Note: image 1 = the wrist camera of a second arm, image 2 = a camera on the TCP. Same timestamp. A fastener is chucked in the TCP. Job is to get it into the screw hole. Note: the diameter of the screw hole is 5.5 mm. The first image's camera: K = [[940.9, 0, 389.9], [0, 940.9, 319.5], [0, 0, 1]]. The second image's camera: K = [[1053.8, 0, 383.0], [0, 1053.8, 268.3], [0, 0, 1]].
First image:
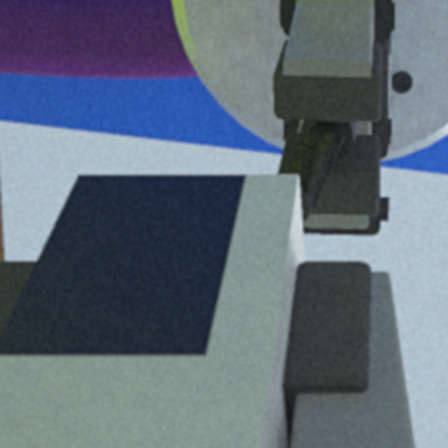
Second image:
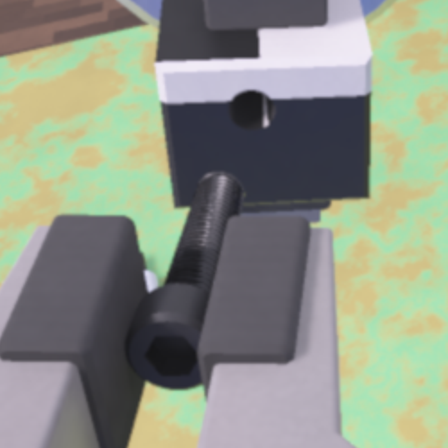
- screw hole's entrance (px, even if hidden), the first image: (247, 289)
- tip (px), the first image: (292, 206)
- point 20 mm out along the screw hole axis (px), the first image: (266, 186)
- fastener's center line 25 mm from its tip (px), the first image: (328, 130)
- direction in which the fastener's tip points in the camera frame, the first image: [-0.13, 0.54, -0.83]
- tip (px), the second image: (220, 192)
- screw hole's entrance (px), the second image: (251, 110)
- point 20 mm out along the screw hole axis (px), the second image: (255, 208)
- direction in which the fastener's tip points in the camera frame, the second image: [0.01, -0.53, 0.85]
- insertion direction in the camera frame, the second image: [-0.11, -0.63, 0.77]
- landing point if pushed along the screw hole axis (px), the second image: (221, 90)
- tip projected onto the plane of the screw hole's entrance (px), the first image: (276, 313)
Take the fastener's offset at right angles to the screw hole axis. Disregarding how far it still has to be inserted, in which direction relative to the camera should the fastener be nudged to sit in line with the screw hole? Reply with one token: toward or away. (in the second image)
away
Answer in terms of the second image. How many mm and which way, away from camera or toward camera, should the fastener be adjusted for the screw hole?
2.6 mm away from the camera.
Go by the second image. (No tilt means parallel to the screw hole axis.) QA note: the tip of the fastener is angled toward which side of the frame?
Right
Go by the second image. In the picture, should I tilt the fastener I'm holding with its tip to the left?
Yes
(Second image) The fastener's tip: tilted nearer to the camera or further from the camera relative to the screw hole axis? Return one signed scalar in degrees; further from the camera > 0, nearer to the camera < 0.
7
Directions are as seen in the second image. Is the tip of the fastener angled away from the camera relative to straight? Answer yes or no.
yes
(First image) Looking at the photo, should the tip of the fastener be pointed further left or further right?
It should be pointed further right.
